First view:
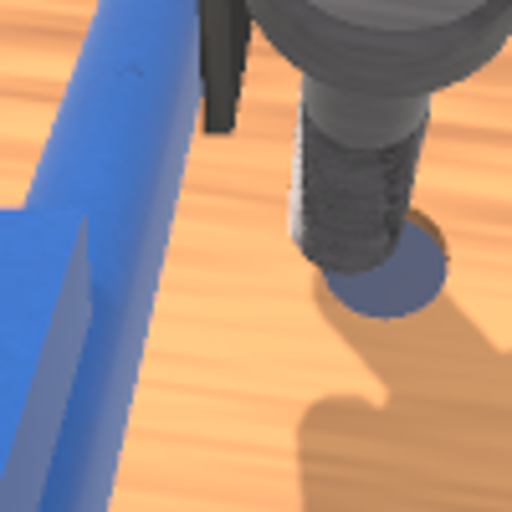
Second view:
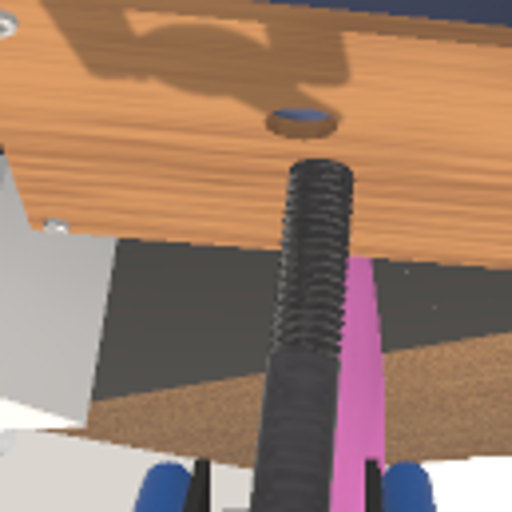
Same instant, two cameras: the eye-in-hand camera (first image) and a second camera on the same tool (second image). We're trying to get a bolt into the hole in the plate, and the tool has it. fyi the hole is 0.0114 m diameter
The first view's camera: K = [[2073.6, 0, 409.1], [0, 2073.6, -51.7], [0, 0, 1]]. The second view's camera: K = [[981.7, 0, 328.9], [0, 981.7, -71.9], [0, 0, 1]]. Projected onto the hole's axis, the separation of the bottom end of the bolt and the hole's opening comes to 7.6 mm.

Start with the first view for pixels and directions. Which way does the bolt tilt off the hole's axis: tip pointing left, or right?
left
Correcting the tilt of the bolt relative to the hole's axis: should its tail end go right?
no
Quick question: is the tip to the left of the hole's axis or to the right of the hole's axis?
left
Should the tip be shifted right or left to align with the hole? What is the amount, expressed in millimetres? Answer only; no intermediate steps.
right, 3.5 mm
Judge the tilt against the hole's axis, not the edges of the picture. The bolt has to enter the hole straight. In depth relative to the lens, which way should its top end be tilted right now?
Away from the lens
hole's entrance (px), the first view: (385, 258)
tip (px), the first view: (346, 222)
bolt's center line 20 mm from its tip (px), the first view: (360, 125)
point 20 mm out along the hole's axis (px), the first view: (392, 152)
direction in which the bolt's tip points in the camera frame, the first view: [-0.08, 0.48, 0.87]
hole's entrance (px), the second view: (301, 124)
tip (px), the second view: (321, 172)
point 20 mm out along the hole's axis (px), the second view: (293, 256)
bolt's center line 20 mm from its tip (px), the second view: (308, 308)
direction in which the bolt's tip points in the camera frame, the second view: [0.08, -0.76, 0.64]
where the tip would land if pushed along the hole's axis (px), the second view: (324, 124)
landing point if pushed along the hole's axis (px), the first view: (344, 260)
